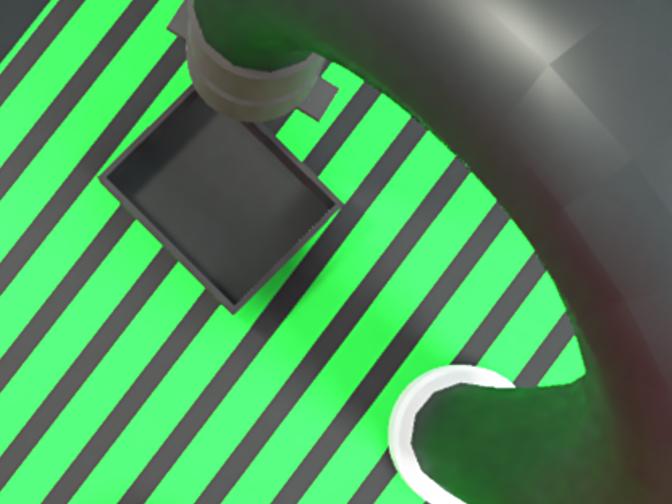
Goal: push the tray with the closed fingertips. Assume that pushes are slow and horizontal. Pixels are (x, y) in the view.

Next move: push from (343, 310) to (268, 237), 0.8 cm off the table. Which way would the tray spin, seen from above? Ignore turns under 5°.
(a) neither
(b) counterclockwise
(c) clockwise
a
